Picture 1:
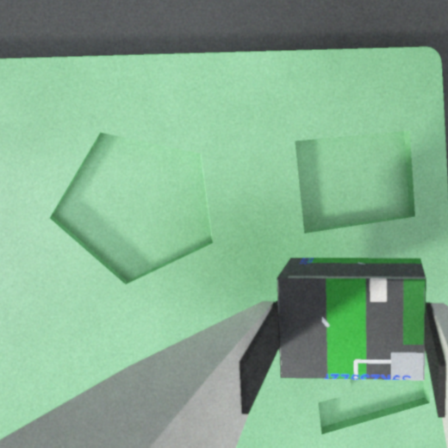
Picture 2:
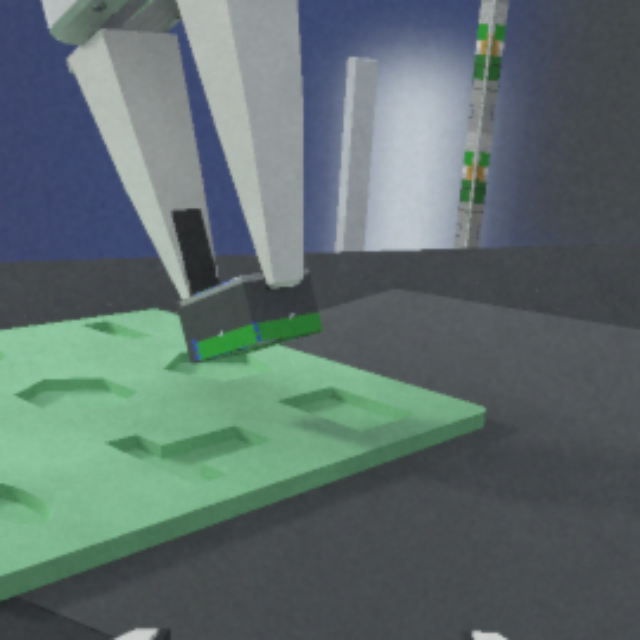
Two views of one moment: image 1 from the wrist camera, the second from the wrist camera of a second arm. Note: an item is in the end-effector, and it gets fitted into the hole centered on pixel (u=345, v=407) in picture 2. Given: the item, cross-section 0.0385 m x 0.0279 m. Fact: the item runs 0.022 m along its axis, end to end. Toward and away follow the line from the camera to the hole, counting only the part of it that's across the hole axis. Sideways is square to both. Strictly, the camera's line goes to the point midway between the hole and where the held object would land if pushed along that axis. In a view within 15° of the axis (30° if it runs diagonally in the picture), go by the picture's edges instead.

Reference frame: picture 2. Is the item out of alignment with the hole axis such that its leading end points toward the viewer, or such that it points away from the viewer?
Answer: Toward
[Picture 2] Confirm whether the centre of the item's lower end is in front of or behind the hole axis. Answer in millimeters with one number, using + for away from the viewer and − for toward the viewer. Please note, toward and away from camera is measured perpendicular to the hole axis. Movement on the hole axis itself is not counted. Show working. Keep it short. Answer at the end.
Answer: Picture 2: leading end at (256, 348), hole at (345, 407)
Picture 1: leading end at (355, 302), hole at (358, 180)
Let g be the gap along the axis, d the offset away from picture 2's camera, and s the offset to the right in picture 2
s ≈ -32.3 mm
In picture 2 it looks 17.6 mm out along the axis: 0.95 g + 0.3 d + 0.02 s = 17.6
In picture 1 it looks 6.5 mm out along the axis: 0.36 g - 0.81 d + 0.46 s = 6.5
Solving: g = 24.1 mm, d = -15.6 mm
Answer: -15.6
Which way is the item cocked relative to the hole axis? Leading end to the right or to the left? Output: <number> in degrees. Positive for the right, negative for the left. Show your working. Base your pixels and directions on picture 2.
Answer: Leading end at (256, 348)
20 mm back along its center line: (241, 289)
If it were straight, that would be at (258, 288)
The difference has a component of 17.5 px to the left
At about 3.03 px/mm, that's 17.5 / 3.03 = 5.8 mm
Its back end leans asin(5.8 / 20) = 17° that way, so its leading end points to the right
Answer: 17
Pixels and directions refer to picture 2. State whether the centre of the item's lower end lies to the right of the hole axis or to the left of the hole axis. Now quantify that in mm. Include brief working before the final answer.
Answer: Leading end at (256, 348), hole at (345, 407)
Gap along the axis ≈ 24.0 mm
Pushed straight in, it lands at (253, 416)
Its miss has a component of 91.3 px to the left
Scale that way ≈ 2.83 px/mm
Offset = 91.3 / 2.83 = 32.3 mm
Answer: Left, 32.3 mm
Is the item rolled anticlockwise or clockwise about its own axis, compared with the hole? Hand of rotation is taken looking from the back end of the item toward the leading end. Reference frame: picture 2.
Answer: Clockwise
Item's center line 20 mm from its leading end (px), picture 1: (351, 328)
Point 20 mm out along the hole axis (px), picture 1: (381, 185)
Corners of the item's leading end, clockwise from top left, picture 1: (292, 258), (418, 259), (417, 344), (295, 343)
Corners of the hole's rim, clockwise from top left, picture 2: (275, 401), (331, 386), (416, 413), (361, 431)
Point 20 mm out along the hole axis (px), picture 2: (349, 353)
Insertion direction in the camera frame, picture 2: [-0.06, 0.93, 0.37]
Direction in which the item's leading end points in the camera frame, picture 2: [0.23, 0.97, 0.10]
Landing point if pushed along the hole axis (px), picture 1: (331, 282)
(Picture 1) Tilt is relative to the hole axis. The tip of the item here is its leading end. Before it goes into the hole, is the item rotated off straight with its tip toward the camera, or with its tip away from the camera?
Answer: It's rotated with its tip away from the camera.
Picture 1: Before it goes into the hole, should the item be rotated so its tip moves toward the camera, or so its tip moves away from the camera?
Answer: It should be rotated so its tip moves toward the camera.
